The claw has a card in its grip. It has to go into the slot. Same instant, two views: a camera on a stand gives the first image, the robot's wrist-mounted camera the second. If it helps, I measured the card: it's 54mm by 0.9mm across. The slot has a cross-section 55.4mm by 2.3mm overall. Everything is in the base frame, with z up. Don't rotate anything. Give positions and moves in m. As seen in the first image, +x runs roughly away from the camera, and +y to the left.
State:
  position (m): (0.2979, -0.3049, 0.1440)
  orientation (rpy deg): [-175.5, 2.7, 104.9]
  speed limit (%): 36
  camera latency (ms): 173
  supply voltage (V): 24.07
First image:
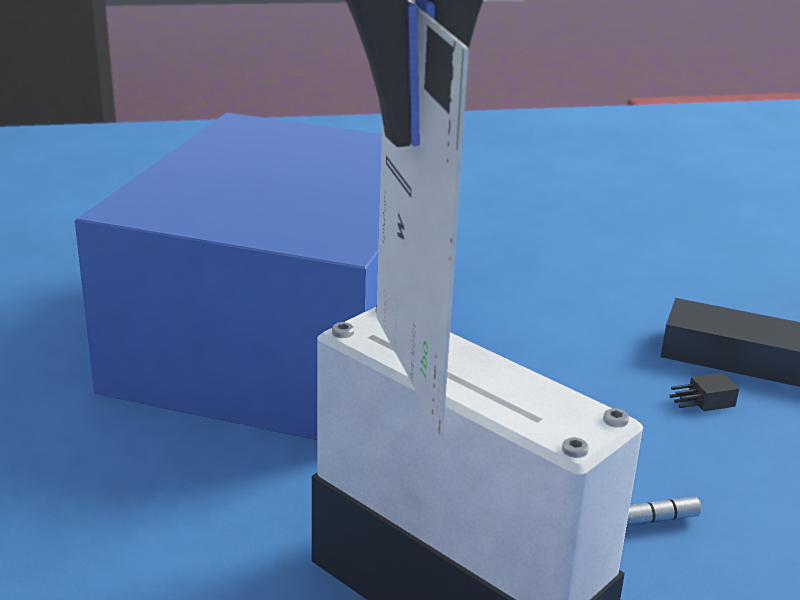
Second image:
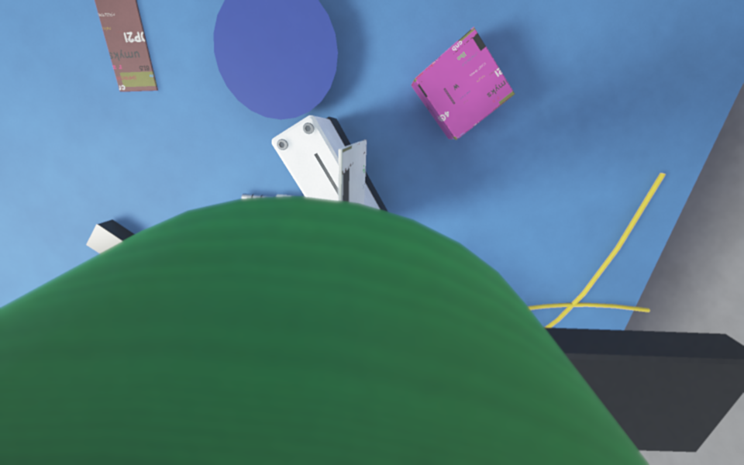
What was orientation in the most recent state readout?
[-175.5, 2.7, 104.9]
